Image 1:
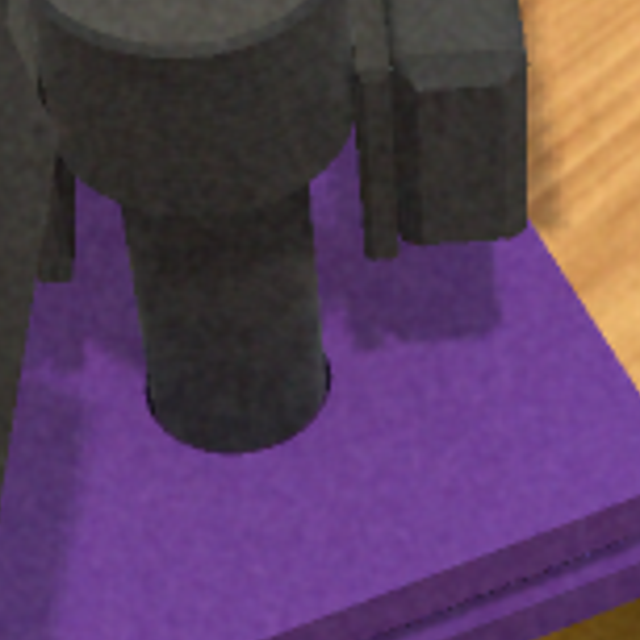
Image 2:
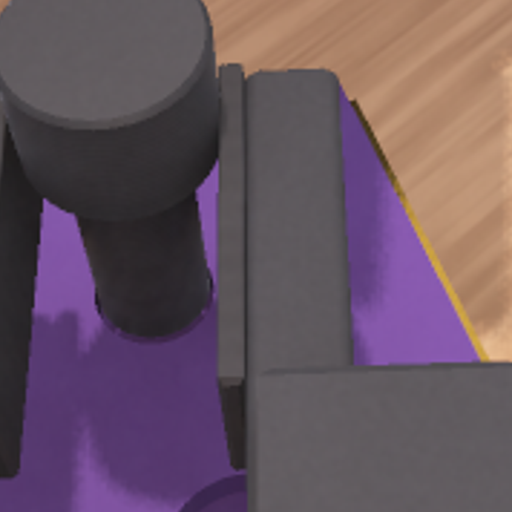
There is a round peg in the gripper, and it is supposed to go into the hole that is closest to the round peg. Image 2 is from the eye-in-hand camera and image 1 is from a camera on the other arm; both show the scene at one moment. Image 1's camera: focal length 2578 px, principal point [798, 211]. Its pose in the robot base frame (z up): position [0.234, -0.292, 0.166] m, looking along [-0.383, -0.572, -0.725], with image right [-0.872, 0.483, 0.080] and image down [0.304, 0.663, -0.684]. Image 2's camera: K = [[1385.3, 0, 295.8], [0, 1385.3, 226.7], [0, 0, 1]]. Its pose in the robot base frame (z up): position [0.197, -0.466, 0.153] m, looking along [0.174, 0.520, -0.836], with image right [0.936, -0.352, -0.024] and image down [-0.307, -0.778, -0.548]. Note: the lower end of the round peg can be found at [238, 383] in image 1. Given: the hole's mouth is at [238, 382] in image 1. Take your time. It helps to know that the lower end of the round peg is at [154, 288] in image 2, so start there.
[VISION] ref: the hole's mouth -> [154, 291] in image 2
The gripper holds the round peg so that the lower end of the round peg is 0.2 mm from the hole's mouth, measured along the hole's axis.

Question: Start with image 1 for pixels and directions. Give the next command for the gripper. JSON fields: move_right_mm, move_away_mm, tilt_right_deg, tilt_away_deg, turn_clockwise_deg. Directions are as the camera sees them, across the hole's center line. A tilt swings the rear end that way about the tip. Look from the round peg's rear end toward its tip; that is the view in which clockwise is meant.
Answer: {"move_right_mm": 0.0, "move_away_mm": 0.2, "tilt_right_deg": 0, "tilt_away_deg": 0, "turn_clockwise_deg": 0}
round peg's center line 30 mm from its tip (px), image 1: [196, 39]
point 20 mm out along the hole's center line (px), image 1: [212, 164]
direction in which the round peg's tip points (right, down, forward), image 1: [-0.08, 0.68, 0.73]
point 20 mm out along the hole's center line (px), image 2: [128, 172]
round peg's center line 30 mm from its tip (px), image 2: [112, 95]
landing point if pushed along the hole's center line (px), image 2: [154, 289]
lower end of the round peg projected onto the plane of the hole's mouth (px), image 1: [238, 385]
